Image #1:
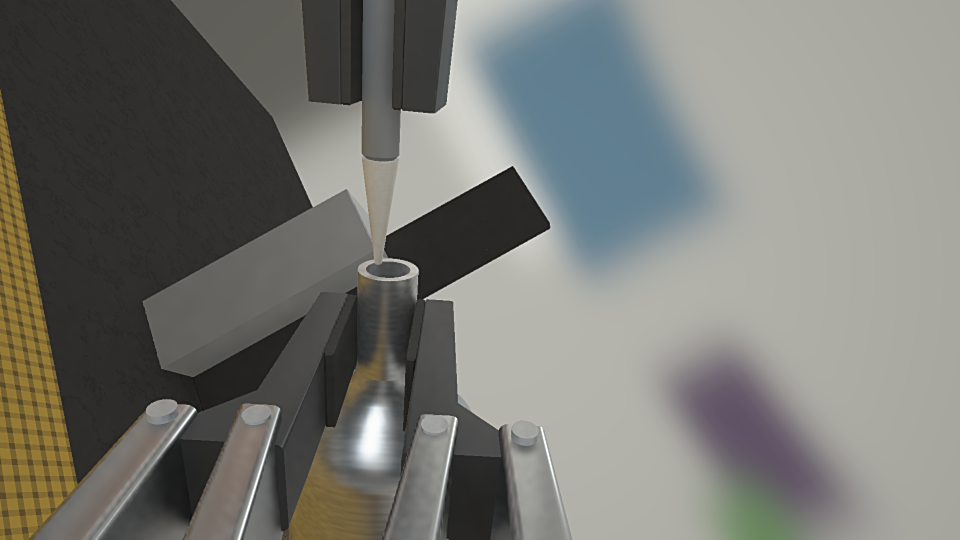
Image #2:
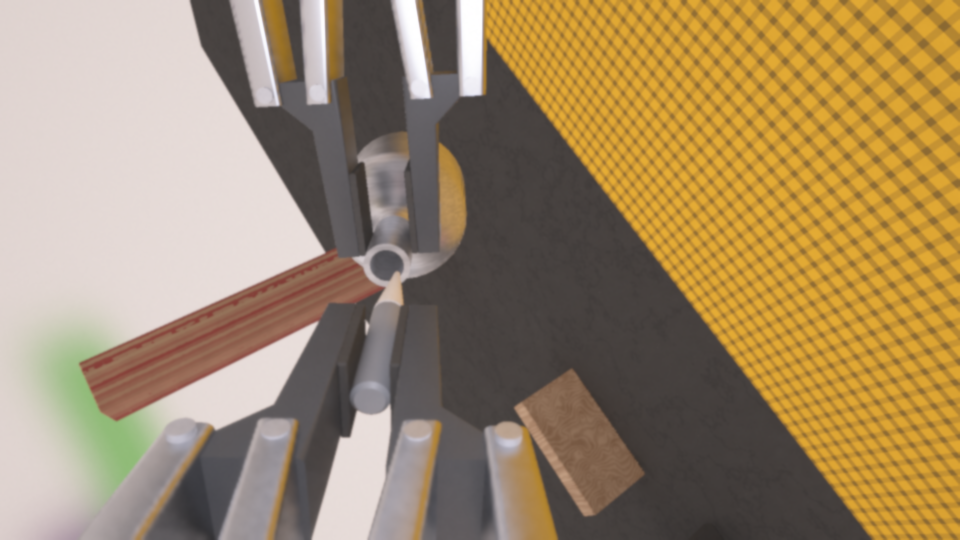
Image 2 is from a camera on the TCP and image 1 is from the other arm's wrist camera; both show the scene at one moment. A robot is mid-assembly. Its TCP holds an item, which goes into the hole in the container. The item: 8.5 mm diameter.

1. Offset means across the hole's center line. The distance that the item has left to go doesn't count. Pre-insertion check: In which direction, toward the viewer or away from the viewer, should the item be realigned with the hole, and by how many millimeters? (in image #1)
Toward the viewer, 3 mm
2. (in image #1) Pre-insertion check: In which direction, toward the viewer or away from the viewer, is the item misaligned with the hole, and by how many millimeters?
Away from the viewer, 3 mm
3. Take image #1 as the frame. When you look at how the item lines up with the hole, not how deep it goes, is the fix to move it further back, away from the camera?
No
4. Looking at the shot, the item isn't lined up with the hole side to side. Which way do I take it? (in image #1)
Right
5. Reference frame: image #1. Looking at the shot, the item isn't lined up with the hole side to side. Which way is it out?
Left
